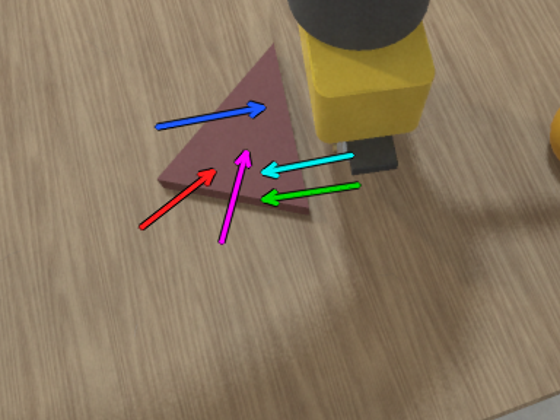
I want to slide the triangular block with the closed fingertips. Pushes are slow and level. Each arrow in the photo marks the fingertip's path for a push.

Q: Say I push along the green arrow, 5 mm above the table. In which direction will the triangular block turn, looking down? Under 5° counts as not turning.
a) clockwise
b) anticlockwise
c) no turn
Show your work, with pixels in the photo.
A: The push goes from (357, 185) to (264, 199).
In the photo, it goes mostly left.
The center of mass is at (248, 144).
The push's line passes below the center of mass.
Pushing left, below the center of mass, turns it clockwise.
Answer: a
